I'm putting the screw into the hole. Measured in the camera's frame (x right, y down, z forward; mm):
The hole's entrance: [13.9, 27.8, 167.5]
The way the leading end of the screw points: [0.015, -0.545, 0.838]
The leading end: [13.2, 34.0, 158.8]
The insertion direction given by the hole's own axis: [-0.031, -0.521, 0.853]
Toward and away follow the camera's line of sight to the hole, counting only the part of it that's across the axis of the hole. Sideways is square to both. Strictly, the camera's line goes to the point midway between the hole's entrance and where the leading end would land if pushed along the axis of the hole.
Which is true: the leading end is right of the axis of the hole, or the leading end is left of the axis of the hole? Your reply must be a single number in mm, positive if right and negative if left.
-1.1
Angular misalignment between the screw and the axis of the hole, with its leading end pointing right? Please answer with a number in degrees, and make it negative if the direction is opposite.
3
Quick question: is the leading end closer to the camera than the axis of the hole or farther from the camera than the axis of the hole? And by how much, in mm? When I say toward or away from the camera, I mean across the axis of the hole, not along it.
farther, 0.6 mm
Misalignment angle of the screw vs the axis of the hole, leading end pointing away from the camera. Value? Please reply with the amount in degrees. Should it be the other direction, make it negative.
-1
